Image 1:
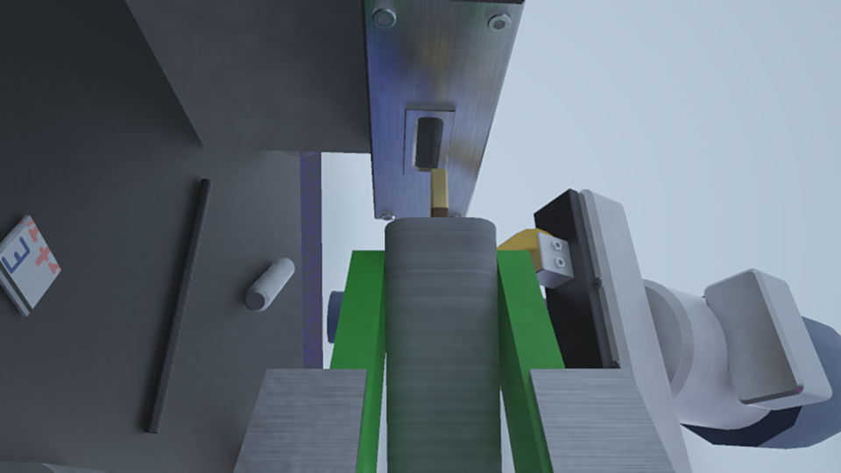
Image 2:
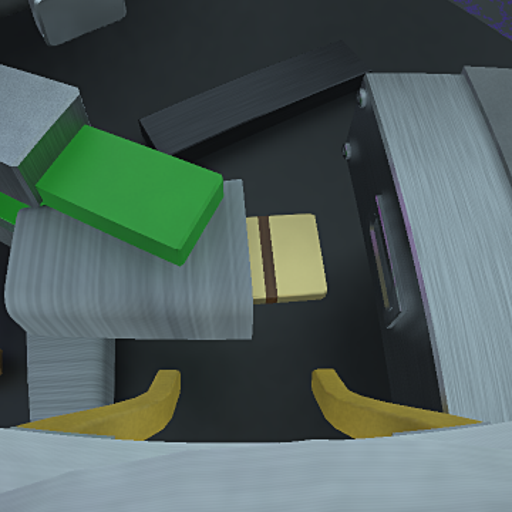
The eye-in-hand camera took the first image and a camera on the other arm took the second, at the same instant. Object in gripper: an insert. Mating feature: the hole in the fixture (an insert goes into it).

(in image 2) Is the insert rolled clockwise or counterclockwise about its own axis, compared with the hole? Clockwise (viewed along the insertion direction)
Counterclockwise

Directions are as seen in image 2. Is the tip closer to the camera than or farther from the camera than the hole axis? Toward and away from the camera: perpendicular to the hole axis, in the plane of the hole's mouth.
Closer

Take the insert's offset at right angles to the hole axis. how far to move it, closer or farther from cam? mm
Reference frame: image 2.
farther, 1.9 mm

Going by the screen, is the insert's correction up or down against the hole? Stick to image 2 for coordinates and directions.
The correction is down on the screen.

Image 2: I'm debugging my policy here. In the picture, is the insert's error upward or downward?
Upward

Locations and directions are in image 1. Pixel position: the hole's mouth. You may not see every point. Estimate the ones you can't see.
(426, 146)

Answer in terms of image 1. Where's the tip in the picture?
(437, 190)

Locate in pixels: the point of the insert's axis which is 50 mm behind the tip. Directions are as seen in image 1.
(440, 355)

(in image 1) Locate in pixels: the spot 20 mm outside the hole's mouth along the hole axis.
(427, 199)

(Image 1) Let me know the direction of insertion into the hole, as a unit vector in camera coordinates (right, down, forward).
[0.00, -0.89, 0.45]

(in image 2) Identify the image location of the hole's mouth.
(381, 261)

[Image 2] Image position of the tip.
(319, 254)

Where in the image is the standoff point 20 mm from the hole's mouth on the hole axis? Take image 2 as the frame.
(312, 267)

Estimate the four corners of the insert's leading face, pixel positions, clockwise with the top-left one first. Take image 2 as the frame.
(314, 213), (327, 290), (324, 297), (312, 222)

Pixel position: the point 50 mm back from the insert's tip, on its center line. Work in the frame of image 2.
(135, 266)

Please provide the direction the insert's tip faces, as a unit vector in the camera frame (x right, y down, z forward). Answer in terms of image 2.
[1.00, -0.06, 0.02]

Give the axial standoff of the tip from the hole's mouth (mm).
18.0 mm

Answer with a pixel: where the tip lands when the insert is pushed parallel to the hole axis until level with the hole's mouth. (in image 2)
(382, 250)

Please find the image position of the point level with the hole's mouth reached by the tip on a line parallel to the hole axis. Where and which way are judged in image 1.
(437, 142)

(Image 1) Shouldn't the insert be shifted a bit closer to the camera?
No

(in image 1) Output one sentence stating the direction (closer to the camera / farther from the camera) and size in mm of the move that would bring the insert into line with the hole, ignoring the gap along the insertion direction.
Move it 2.0 mm farther from the camera.
